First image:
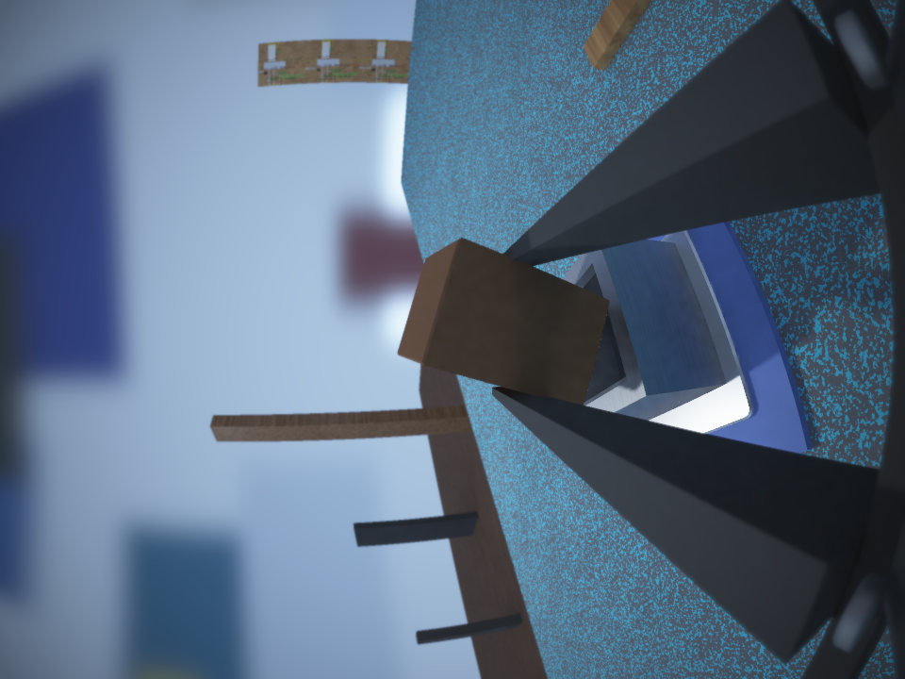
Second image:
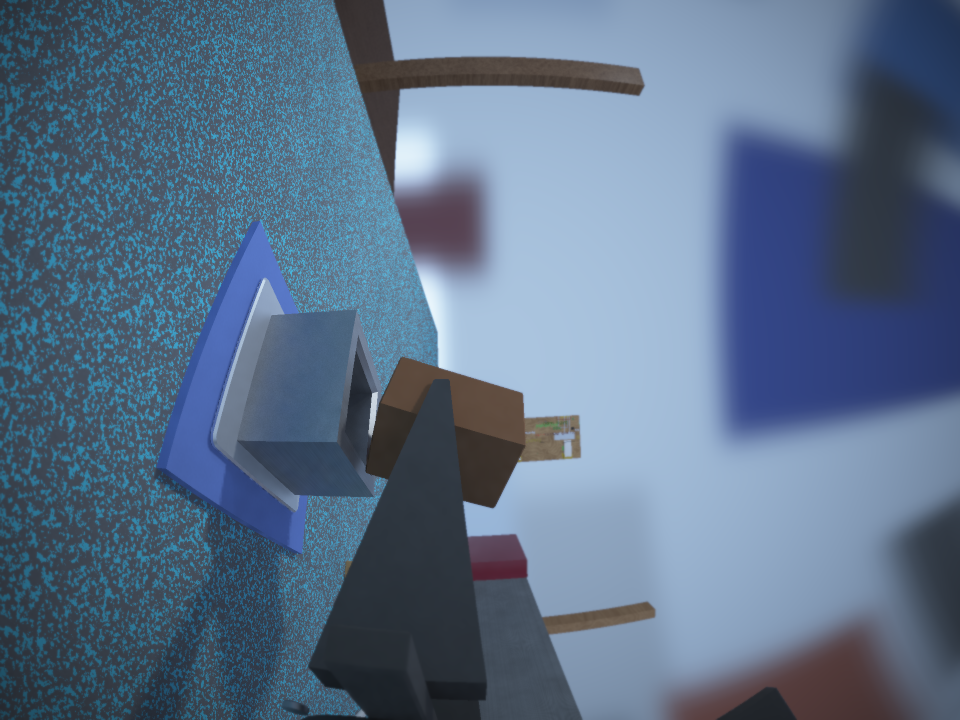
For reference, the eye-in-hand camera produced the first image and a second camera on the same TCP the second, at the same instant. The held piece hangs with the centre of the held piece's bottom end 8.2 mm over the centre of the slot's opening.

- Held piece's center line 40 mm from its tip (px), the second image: (487, 444)
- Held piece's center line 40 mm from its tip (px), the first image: (452, 312)
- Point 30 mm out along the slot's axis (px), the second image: (442, 406)
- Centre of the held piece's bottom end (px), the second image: (382, 412)
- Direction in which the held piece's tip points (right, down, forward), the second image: [-0.95, -0.29, -0.09]
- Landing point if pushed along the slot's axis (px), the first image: (588, 349)
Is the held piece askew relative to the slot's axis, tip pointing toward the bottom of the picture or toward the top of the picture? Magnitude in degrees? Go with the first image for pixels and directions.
Down, 17.9°
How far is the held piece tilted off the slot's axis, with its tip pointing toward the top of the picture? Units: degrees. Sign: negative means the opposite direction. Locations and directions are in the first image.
-17.9
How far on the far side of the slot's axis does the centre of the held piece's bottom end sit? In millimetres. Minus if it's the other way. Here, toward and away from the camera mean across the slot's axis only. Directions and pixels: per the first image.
-5
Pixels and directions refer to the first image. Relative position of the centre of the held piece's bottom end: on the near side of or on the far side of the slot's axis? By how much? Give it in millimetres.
Near side, 5 mm
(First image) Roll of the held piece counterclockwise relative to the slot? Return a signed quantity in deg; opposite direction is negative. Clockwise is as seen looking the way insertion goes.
-25.6
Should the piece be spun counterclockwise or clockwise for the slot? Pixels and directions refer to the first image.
Counterclockwise
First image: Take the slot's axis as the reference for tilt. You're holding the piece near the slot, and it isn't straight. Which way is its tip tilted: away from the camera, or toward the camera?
away
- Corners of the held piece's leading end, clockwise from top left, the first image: (553, 306), (609, 303), (583, 406), (530, 390)
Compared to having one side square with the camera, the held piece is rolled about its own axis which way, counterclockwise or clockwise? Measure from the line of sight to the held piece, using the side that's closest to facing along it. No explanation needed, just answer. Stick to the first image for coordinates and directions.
Counterclockwise
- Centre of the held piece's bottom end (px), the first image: (567, 350)
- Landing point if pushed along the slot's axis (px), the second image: (360, 413)
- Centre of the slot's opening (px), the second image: (363, 408)
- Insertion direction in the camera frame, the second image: [-1.00, 0.04, -0.03]
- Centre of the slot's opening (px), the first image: (580, 344)
